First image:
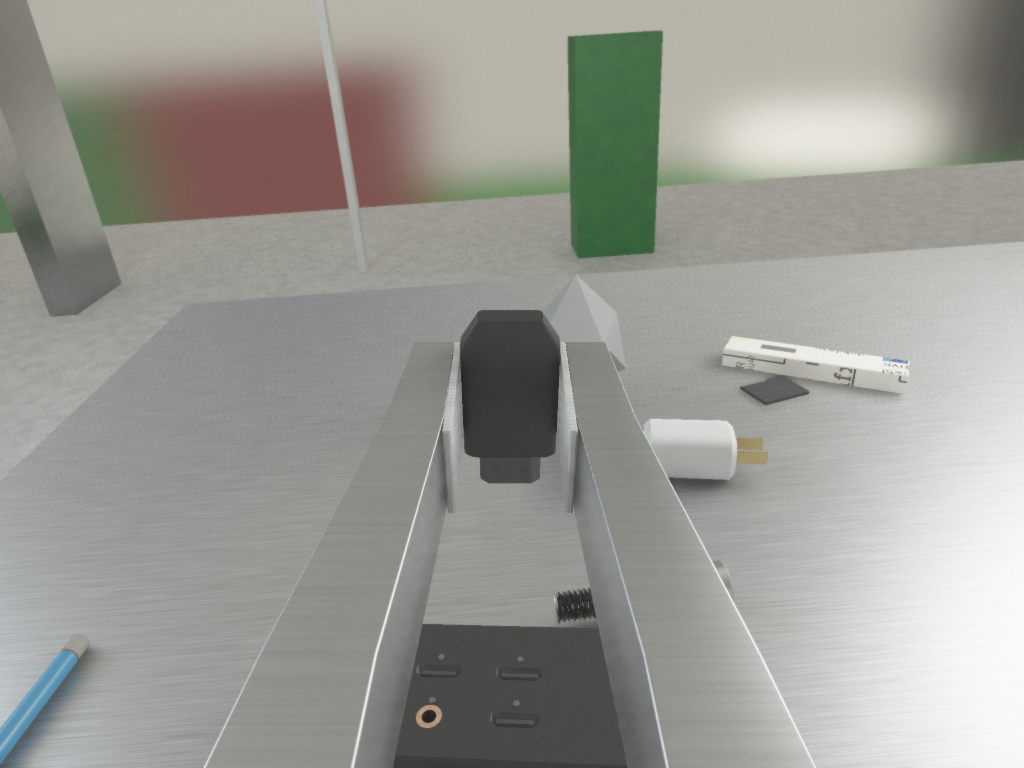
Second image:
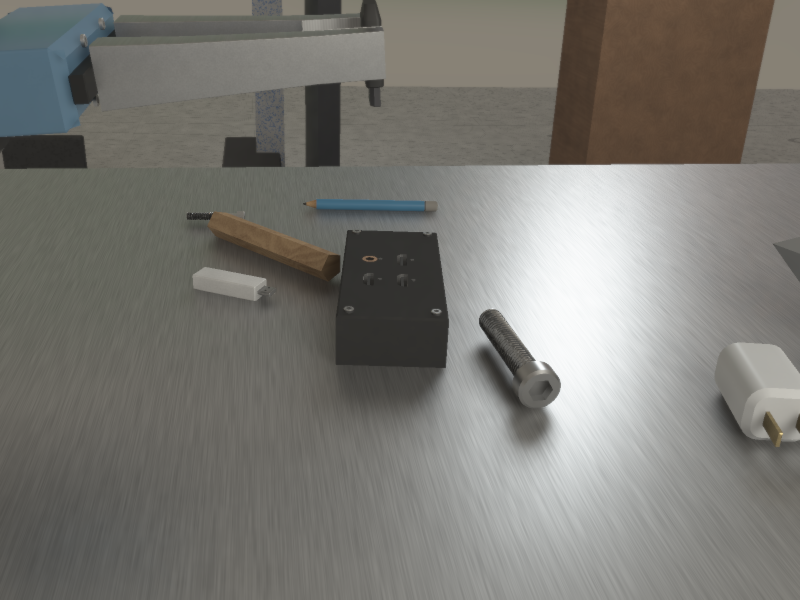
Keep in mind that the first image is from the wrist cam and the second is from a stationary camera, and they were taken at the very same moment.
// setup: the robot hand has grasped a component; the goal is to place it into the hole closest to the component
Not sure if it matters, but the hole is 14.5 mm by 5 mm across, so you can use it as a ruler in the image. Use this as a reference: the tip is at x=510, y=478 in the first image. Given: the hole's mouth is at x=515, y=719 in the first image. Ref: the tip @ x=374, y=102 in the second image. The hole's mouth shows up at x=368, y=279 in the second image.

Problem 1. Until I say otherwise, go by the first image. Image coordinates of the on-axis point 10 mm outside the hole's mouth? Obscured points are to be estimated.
x=513, y=696

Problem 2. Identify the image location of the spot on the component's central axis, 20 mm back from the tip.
x=510, y=407

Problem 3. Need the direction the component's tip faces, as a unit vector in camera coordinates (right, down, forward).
[0.00, 0.85, 0.53]

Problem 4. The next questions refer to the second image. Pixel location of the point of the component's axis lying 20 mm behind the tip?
x=372, y=56

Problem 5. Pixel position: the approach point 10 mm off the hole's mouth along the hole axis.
x=369, y=259

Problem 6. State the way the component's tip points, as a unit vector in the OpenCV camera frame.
[0.04, 0.88, 0.48]

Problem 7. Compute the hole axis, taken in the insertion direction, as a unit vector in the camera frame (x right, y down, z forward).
[-0.04, 0.91, 0.42]

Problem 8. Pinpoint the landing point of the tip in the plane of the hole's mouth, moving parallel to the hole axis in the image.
x=369, y=282

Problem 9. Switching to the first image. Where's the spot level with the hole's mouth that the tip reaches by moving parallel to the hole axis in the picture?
x=527, y=718

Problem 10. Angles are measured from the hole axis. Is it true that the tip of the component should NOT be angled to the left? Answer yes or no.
yes

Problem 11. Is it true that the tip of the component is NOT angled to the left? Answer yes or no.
no

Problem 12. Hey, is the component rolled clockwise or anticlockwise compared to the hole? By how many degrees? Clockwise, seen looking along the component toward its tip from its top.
anticlockwise, 5°

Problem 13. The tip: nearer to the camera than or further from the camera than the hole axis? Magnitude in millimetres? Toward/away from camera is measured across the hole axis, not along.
further, 0.1 mm

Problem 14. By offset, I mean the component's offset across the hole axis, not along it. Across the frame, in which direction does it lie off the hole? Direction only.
right

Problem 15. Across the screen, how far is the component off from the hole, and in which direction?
3.6 mm to the right

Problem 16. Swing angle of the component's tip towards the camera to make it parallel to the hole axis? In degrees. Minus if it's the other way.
5
